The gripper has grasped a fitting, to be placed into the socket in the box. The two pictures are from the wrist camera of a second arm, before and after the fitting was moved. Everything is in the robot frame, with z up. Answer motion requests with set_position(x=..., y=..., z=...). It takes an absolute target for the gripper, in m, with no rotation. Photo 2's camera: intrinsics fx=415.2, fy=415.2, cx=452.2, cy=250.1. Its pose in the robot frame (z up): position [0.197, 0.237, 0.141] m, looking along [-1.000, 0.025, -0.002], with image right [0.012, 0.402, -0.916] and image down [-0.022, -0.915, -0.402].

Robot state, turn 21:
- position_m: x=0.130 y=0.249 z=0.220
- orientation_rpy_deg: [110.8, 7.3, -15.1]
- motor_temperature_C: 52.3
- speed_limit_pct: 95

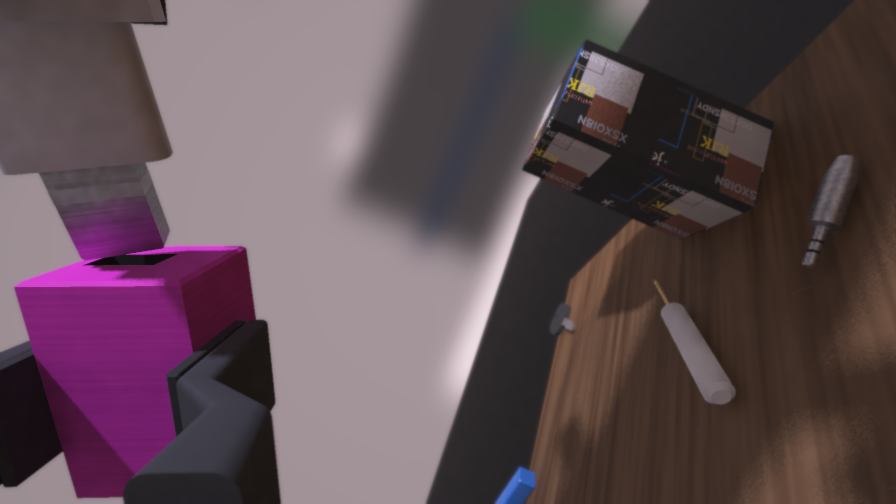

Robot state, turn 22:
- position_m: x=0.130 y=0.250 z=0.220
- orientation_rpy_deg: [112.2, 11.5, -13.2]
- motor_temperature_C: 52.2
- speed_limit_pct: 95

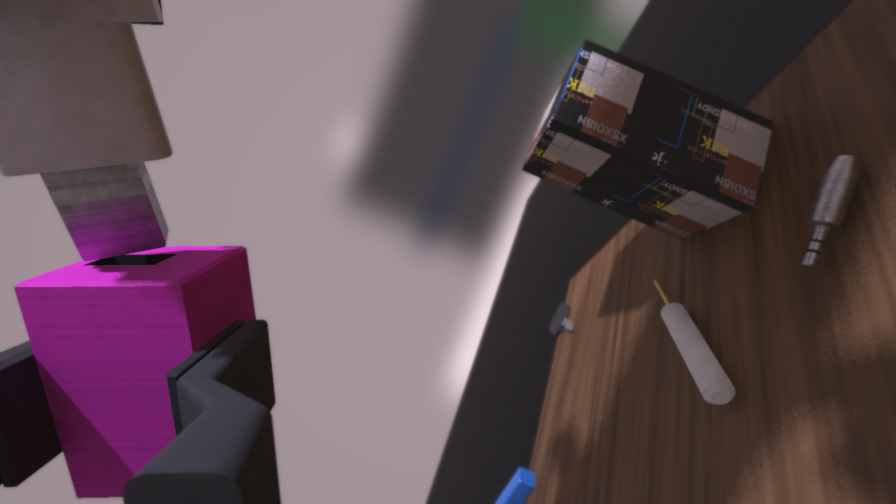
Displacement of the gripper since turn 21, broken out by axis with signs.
x=0.000 y=0.001 z=0.000
